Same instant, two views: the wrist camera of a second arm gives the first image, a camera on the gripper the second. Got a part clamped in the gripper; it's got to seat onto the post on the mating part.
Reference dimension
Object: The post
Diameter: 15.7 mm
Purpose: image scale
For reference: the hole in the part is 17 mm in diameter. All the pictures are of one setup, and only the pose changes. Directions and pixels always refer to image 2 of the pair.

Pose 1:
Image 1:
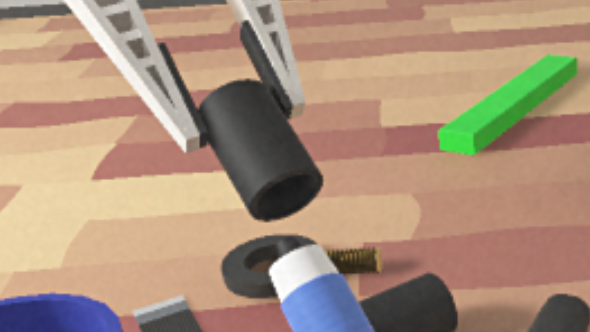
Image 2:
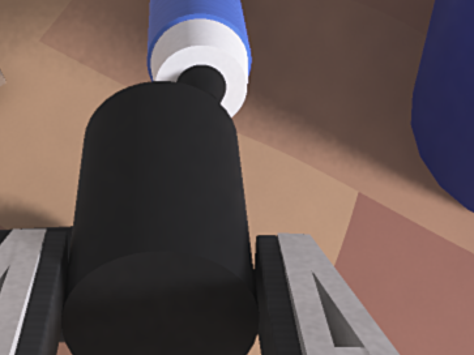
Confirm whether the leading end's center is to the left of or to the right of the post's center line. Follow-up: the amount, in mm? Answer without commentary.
Left, 6.0 mm
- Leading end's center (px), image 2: (161,144)
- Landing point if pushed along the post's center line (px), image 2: (161,105)
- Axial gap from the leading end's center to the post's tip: 11.4 mm

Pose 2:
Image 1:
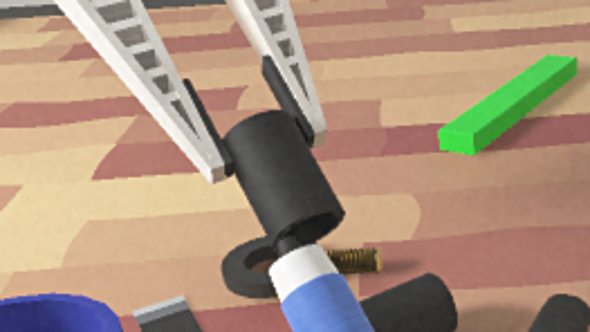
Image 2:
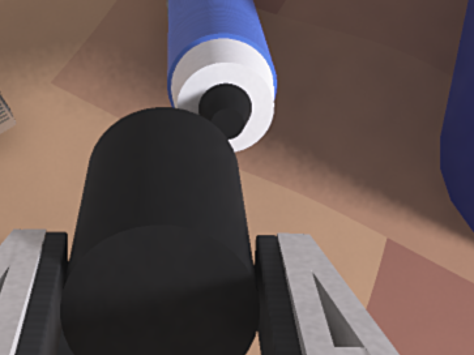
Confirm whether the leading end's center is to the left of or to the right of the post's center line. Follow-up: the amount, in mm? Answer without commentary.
Left, 9.3 mm
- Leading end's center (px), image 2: (163,176)
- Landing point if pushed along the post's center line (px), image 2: (163,167)
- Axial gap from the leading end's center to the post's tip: 2.9 mm

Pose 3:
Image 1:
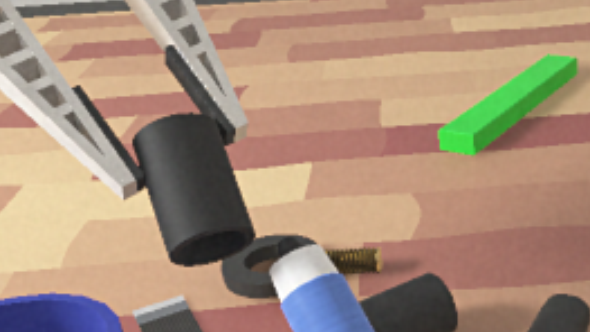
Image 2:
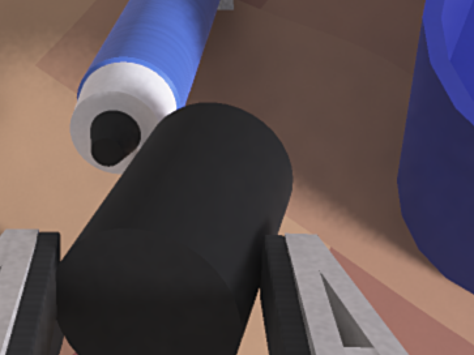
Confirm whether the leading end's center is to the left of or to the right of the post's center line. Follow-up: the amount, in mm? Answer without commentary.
Right, 15.6 mm
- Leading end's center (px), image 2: (217,171)
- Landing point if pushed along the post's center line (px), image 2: (221,153)
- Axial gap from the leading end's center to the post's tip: 4.8 mm

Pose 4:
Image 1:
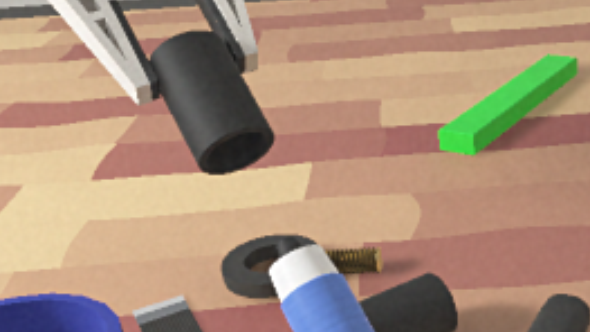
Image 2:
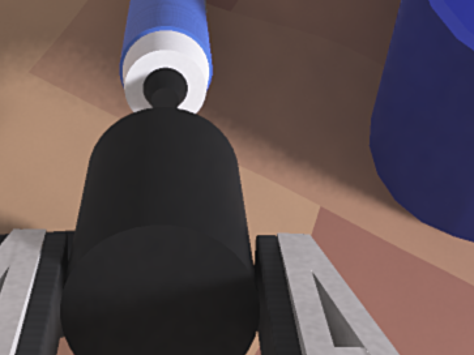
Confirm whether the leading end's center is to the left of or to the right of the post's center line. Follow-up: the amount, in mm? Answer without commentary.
0.0 mm
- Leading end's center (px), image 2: (163,176)
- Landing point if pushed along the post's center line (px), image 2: (165,101)
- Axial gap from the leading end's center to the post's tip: 27.8 mm

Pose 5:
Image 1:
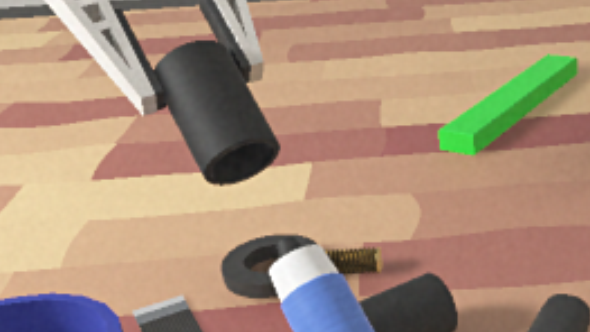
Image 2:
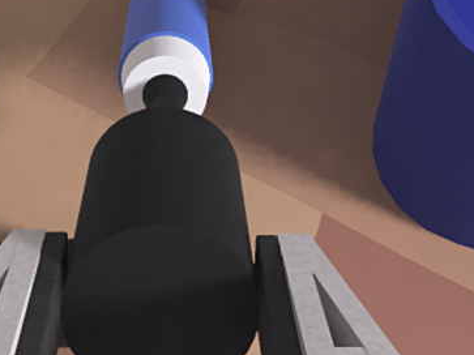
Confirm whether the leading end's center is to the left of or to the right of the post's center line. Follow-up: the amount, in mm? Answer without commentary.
Right, 0.1 mm
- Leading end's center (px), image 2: (164,176)
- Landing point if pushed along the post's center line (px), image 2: (165,108)
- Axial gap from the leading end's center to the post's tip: 24.5 mm
